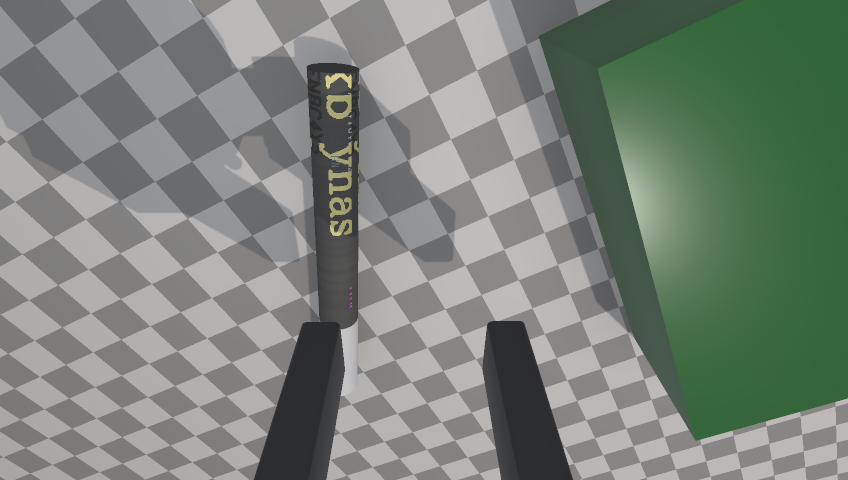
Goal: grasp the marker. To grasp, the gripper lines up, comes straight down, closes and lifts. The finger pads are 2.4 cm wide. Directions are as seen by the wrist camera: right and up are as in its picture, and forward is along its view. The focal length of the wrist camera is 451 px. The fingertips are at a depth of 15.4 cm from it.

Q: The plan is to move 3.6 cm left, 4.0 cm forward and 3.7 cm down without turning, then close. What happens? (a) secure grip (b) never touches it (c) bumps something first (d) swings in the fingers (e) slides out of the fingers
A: b

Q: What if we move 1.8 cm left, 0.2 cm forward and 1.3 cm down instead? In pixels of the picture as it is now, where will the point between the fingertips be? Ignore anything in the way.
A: [361, 382]
